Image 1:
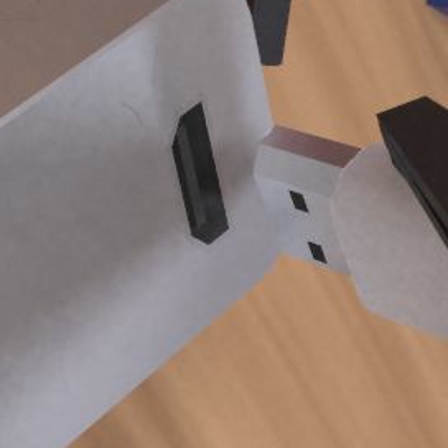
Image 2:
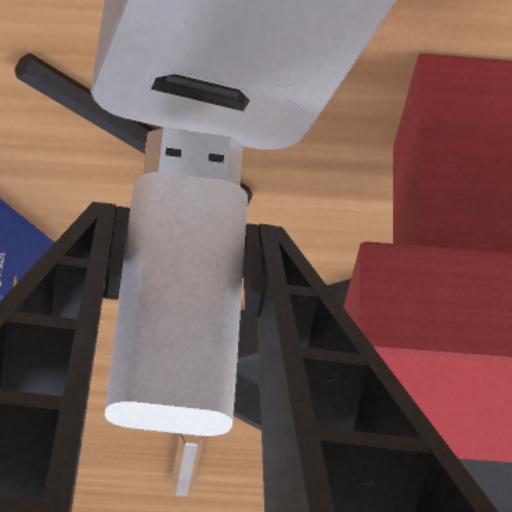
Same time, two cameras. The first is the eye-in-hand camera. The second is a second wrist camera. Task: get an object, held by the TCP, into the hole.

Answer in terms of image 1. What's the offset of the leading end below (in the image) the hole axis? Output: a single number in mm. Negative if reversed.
-0.7
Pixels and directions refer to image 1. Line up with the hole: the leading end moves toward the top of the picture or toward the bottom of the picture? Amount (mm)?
Down, 0.7 mm
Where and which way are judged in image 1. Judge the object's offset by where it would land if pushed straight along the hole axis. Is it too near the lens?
No
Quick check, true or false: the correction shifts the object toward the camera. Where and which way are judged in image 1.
True
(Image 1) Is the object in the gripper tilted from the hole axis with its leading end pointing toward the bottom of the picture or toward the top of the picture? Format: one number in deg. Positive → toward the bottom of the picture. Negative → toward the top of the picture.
0
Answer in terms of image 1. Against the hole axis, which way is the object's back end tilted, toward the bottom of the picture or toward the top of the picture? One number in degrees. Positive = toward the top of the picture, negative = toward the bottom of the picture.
0
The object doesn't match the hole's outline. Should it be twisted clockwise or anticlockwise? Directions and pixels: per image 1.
clockwise
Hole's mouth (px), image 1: (198, 178)
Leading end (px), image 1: (280, 197)
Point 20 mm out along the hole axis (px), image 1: (398, 243)
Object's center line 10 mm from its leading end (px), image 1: (383, 230)
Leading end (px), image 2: (195, 139)
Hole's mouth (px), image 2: (202, 91)
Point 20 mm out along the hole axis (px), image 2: (191, 206)
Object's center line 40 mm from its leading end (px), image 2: (171, 394)
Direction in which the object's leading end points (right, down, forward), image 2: [0.05, -0.84, 0.54]
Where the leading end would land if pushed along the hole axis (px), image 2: (199, 95)
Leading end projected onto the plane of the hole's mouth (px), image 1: (206, 173)
